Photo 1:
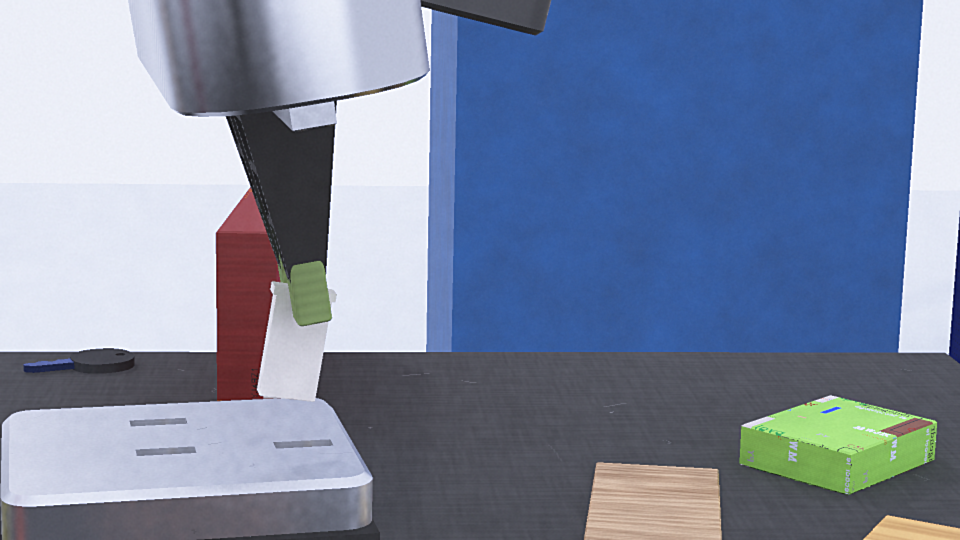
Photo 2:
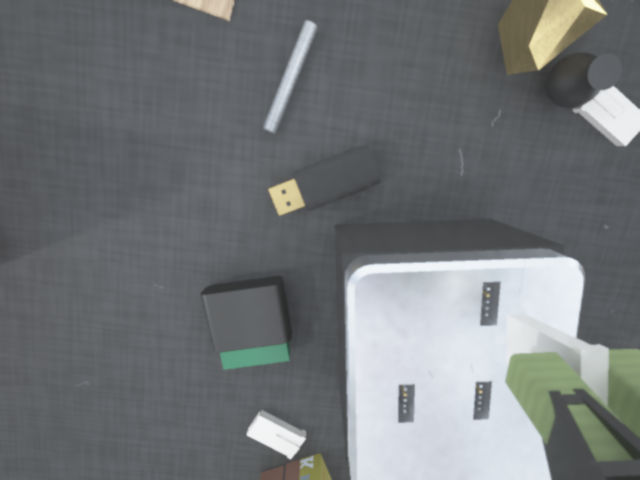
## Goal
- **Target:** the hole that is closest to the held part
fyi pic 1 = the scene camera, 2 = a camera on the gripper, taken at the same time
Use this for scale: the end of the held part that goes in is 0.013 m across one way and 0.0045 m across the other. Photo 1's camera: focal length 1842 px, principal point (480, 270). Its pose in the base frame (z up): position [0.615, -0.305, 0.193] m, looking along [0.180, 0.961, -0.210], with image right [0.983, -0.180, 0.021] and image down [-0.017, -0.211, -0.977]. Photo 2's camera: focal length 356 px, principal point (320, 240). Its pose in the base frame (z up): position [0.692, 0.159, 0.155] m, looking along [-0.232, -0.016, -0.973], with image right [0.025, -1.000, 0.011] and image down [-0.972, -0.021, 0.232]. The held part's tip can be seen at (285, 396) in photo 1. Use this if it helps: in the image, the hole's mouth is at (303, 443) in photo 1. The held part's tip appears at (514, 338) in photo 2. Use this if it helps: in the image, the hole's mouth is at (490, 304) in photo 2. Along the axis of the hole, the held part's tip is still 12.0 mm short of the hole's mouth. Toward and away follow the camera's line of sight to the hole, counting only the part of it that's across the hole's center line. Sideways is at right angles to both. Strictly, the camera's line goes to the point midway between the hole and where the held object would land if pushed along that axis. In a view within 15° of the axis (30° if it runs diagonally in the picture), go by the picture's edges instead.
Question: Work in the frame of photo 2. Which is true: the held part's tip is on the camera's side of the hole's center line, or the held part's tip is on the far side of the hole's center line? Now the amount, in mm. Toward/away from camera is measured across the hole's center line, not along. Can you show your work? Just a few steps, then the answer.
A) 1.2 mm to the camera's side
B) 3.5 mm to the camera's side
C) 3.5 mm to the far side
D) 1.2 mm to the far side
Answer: Photo 2: tip at (514, 338), hole at (490, 304)
Photo 1: tip at (285, 396), hole at (303, 443)
Let g be the gap along the axis, d the offset away from photo 2's camera, and s the offset downward in photo 2
s ≈ 2.5 mm
In photo 2 it looks 9.7 mm out along the axis: 0.57 g + 0.82 d - 0.02 s = 9.7
In photo 1 it looks 11.0 mm out along the axis: 0.95 g - 0.25 d + 0.17 s = 11.0
Solving: g = 12.1 mm, d = 3.5 mm
Answer: C
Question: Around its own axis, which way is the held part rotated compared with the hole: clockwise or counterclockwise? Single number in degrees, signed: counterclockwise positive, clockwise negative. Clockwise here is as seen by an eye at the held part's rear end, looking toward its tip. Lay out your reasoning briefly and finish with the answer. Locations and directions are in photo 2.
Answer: Across its tip, its midline runs from (514, 313) to (514, 363)
Matched to the hole, that would run from (514, 313) to (514, 363)
So it's rolled about 0°
Answer: 0
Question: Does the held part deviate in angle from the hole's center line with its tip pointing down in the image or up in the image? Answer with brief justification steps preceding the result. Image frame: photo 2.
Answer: Tip at (514, 338)
20 mm back along its center line: (570, 373)
If it were straight, that would be at (568, 388)
The difference has a component of 12.7 px up in the image
At about 5.11 px/mm, that's 12.7 / 5.11 = 2.5 mm
Its rear end leans asin(2.5 / 20) = 7° that way, so its tip points down in the image
Answer: down
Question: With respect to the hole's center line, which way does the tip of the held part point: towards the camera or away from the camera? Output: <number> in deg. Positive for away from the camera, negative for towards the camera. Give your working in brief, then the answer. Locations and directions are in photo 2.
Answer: Tip at (514, 338)
20 mm back along its center line: (570, 373)
If it were straight, that would be at (568, 388)
The difference has a component of 9.4 px towards the camera
At about 4.3 px/mm, that's 9.4 / 4.3 = 2.2 mm
Its rear end leans asin(2.2 / 20) = 6° that way, so its tip points away from the camera
Answer: 6
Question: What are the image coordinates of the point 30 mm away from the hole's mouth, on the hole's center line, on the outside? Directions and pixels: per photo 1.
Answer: (303, 319)
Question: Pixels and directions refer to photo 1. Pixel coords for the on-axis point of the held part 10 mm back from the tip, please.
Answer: (292, 355)
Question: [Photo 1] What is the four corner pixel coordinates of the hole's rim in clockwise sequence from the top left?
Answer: (273, 442), (330, 439), (333, 445), (275, 448)
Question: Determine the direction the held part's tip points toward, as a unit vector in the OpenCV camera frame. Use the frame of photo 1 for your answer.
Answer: [-0.18, 0.97, 0.17]
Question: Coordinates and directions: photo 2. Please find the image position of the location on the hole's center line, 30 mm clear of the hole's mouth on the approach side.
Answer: (560, 364)
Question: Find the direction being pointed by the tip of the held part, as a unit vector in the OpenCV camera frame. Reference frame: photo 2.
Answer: [-0.01, -0.07, 1.00]
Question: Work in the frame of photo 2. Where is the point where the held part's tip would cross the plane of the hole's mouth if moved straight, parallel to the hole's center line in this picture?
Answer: (492, 317)
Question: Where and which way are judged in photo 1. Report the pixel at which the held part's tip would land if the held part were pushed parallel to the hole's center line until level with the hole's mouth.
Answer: (285, 446)
